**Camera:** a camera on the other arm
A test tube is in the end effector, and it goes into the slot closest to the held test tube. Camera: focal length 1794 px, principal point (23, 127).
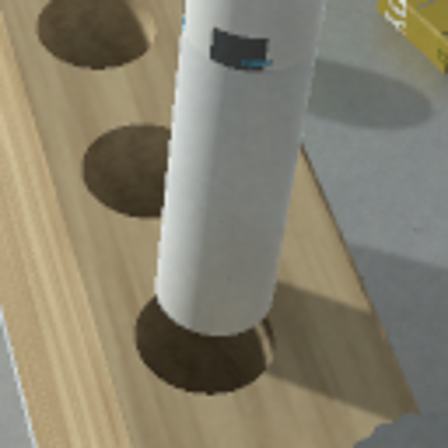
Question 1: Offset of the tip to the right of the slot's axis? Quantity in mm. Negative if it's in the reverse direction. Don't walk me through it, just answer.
0.4
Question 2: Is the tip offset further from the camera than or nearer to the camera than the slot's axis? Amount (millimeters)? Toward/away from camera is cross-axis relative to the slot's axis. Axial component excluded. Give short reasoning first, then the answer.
Tip at (213, 293), slot at (204, 337)
Gap along the axis ≈ 2.2 mm
Pushed straight in, it lands at (212, 304)
Its miss has a component of 33.4 px further from the camera
Scale that way ≈ 6.16 px/mm
Offset = 33.4 / 6.16 = 5.4 mm
=> Further, 5.4 mm
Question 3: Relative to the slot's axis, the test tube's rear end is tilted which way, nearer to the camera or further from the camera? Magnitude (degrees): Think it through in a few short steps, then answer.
Tip at (213, 293)
30 mm back along its center line: (236, 131)
If it were straight, that would be at (236, 131)
The difference has a component of 0.0 px nearer to the camera
At about 6.16 px/mm, that's 0.0 / 6.16 = 0.0 mm
Its rear end leans asin(0.0 / 30) = 0° that way
=> 0°
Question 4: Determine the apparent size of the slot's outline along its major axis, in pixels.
141 px
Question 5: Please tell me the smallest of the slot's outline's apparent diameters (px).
110 px
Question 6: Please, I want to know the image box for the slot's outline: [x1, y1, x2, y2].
[135, 283, 274, 394]
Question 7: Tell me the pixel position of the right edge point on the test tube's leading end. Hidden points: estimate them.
(266, 301)
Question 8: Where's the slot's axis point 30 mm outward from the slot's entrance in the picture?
(226, 177)
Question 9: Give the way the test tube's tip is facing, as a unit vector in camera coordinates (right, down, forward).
[-0.01, 0.70, 0.72]
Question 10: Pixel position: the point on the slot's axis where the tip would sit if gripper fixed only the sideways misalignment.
(205, 326)
